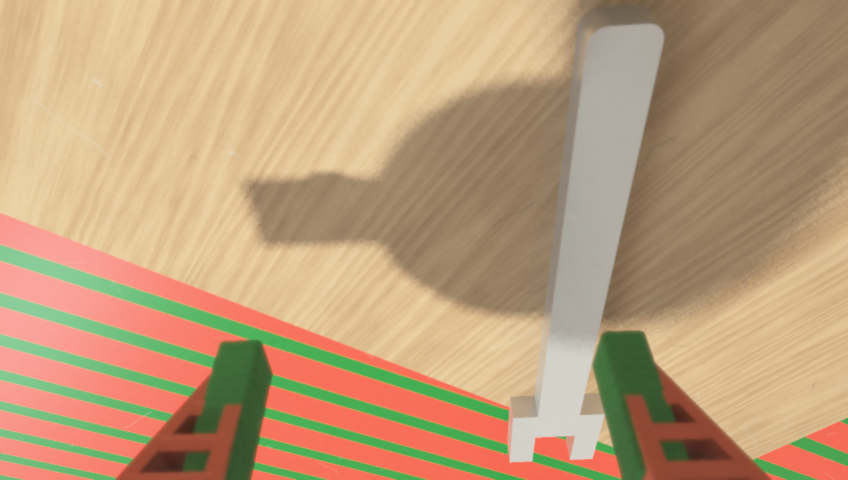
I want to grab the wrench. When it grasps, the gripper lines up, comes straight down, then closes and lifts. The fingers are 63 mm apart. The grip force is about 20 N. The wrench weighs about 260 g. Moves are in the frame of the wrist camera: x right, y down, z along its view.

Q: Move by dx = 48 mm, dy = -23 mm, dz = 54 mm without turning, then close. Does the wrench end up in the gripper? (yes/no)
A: yes

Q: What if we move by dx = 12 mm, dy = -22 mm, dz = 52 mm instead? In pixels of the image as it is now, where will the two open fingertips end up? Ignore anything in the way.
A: (361, 243) and (586, 237)

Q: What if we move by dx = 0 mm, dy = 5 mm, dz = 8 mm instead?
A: (279, 372) and (584, 364)

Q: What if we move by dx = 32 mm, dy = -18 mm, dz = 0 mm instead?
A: (432, 261) and (760, 253)

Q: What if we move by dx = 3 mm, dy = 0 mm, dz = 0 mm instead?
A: (285, 355) and (613, 347)

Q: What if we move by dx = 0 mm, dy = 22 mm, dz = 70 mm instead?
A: (327, 382) and (530, 377)
